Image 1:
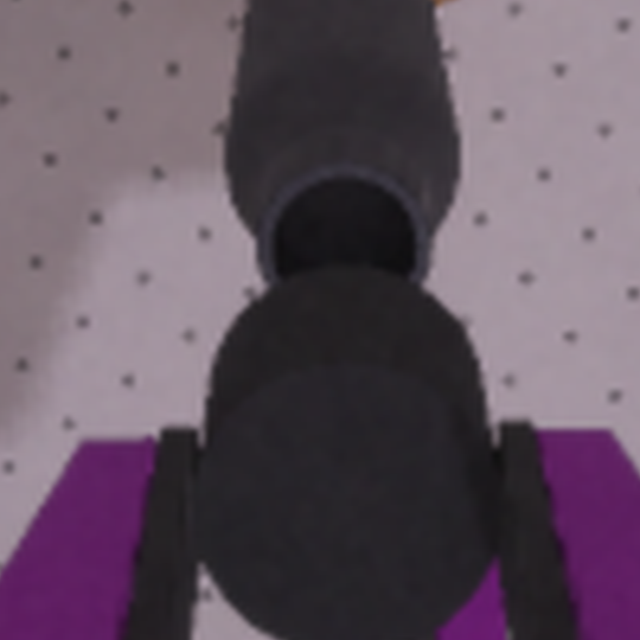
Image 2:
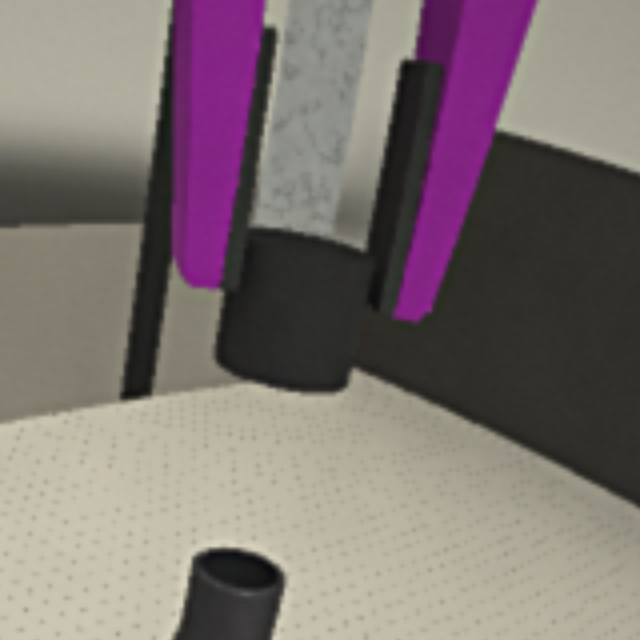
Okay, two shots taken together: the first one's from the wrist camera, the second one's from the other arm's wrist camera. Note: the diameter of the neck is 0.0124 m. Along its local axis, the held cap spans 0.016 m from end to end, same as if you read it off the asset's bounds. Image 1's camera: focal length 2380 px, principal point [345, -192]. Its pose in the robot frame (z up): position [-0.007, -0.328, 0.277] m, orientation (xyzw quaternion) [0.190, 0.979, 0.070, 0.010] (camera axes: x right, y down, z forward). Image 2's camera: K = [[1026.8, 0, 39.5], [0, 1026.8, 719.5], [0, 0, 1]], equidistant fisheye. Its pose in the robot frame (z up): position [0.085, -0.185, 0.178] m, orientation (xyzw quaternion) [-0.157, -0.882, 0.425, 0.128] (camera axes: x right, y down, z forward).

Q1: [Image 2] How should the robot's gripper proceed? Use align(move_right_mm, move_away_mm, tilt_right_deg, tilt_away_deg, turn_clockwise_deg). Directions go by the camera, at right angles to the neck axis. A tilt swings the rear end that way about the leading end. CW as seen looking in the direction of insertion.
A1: align(0.1, 0.0, 0, 0, 0)
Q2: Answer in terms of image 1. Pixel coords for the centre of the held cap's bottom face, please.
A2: [345, 396]
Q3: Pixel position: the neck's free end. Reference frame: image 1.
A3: [344, 247]
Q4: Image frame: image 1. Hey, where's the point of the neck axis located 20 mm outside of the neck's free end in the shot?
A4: [346, 353]
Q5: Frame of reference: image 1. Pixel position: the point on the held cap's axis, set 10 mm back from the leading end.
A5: [347, 467]
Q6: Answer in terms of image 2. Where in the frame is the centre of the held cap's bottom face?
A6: [280, 370]
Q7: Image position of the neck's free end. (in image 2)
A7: [239, 569]
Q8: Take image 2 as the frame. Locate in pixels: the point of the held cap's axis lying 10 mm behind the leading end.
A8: [296, 289]
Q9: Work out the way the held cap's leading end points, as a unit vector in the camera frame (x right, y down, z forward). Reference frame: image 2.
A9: [-0.09, 0.79, 0.60]
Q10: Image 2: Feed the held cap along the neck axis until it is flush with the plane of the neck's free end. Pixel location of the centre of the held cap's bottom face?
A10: [239, 569]
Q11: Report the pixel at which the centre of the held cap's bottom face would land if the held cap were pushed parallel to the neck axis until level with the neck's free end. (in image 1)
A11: [343, 247]
